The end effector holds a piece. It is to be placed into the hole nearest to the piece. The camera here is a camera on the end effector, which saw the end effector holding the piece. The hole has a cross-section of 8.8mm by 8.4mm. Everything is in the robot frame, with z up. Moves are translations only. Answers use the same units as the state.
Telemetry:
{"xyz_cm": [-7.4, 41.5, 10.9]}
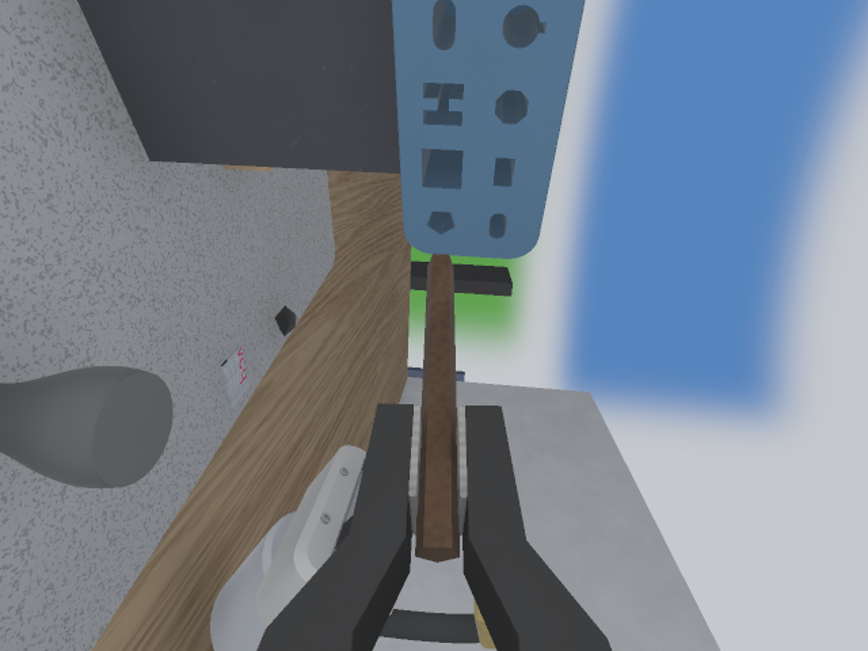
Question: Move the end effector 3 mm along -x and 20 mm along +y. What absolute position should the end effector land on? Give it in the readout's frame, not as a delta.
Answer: [-7.7, 43.5, 10.9]
